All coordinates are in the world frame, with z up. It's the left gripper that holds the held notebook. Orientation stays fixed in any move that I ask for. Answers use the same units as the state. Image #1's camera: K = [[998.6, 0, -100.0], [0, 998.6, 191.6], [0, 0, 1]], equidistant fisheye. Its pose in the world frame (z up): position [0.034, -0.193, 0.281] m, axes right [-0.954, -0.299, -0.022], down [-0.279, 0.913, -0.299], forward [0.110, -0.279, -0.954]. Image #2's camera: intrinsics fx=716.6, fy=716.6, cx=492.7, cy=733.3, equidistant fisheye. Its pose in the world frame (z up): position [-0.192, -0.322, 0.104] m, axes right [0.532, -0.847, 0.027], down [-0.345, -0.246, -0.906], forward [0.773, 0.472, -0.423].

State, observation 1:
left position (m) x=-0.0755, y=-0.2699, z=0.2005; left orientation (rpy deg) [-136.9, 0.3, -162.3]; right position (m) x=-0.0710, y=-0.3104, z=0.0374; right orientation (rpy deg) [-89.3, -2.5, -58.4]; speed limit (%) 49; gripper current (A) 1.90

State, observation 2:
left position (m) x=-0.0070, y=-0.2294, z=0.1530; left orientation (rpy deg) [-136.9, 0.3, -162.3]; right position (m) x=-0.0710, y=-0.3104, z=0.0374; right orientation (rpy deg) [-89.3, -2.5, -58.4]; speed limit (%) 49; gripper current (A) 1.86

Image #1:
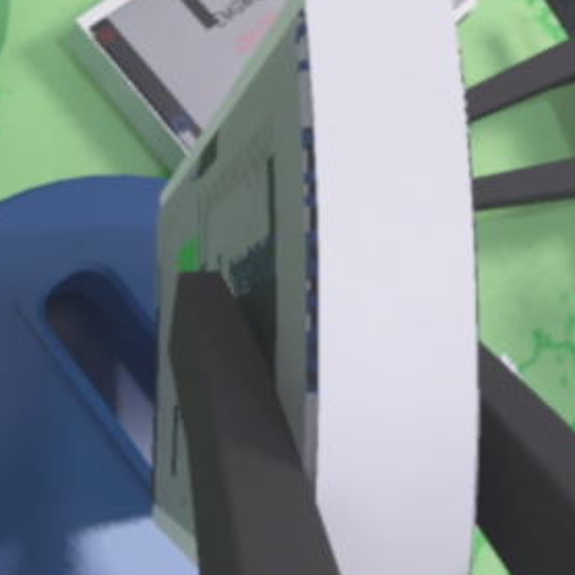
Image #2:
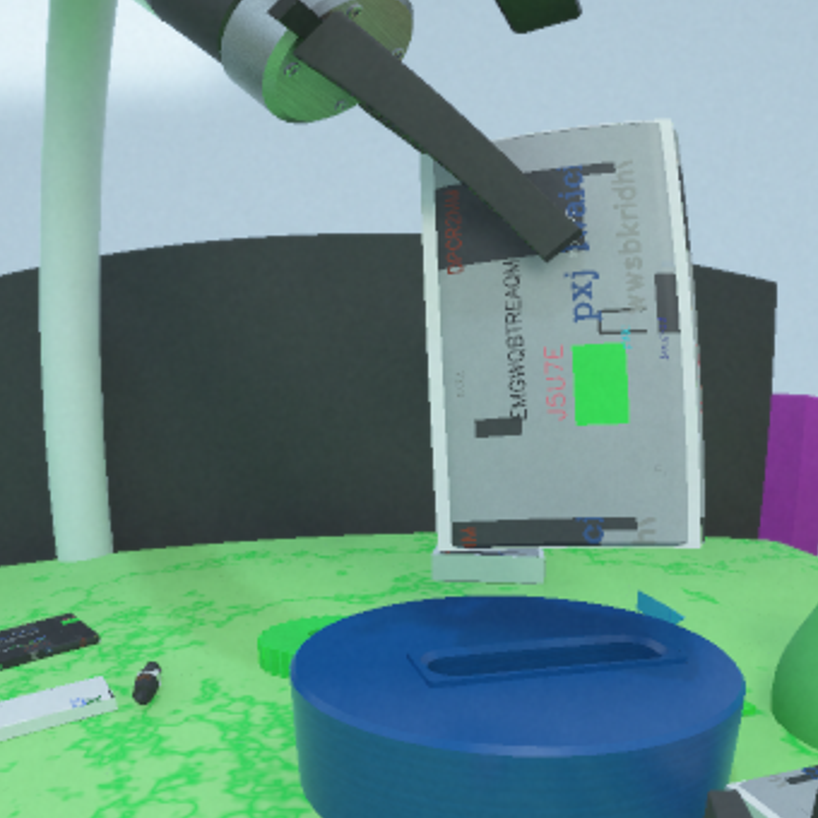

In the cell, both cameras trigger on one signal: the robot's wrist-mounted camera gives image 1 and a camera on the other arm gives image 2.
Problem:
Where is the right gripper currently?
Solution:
x=-0.0710, y=-0.3104, z=0.0374
